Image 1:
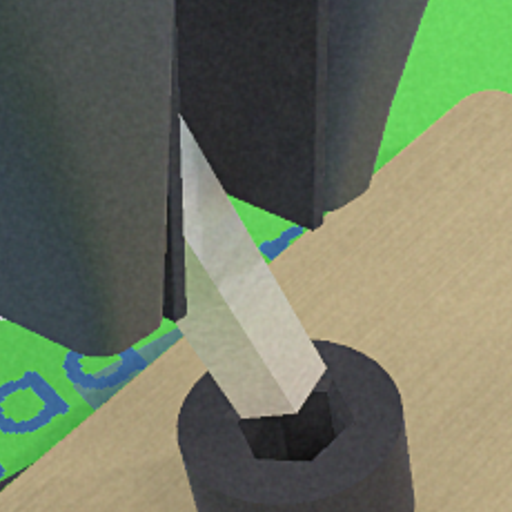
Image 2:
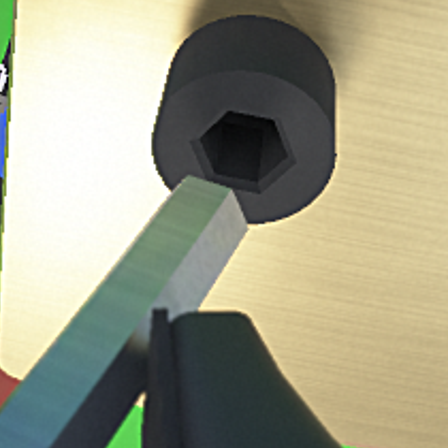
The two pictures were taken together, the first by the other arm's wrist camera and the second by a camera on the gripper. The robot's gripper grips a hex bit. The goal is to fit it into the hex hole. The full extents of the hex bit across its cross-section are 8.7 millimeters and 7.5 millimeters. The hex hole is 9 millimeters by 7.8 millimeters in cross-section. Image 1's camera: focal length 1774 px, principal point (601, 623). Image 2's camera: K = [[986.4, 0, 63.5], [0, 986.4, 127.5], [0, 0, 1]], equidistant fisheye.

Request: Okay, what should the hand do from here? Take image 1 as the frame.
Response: Swing the hex bit's tail end 12 deg to the right and 11 deg further from the camera, pivoting on its leading end. Roll it 5 deg clockwise, as seen from its tail end. Move the hex bit 0.6 mm to the right and 3.0 mm further from the camera. Then guide it straight in.
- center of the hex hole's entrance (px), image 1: (290, 418)
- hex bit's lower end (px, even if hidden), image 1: (274, 376)
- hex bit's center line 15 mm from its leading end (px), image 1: (203, 266)
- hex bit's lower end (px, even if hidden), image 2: (207, 211)
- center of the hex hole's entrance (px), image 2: (243, 151)
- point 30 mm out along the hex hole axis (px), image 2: (210, 381)
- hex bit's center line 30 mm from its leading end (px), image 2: (47, 434)
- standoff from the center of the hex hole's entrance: 7.9 mm
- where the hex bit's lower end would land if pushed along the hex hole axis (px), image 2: (216, 162)
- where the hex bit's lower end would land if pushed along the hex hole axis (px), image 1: (288, 445)

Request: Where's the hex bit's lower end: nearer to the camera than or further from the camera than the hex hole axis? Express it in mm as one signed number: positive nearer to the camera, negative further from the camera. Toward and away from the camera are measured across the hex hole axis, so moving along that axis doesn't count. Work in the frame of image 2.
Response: -1.7

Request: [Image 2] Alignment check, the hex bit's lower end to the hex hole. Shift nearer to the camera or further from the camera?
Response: nearer
